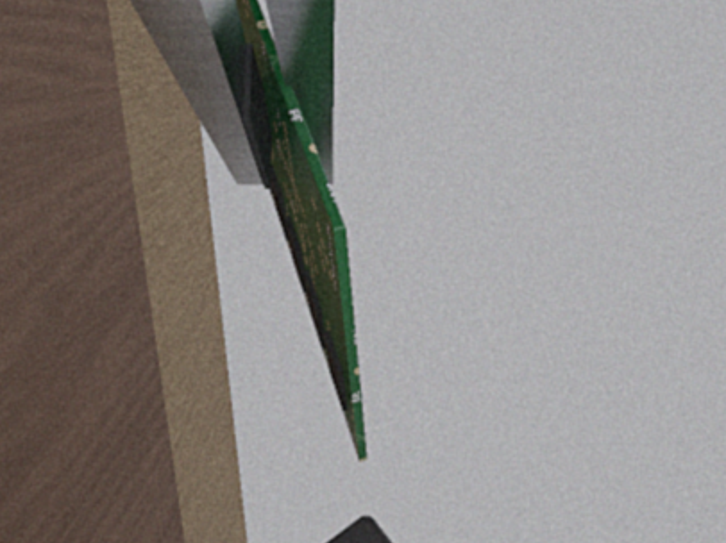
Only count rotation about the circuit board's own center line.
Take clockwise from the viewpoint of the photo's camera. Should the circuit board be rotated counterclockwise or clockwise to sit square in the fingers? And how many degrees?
clockwise, 17°

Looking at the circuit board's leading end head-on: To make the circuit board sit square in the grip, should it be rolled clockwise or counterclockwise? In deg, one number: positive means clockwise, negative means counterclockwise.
-17
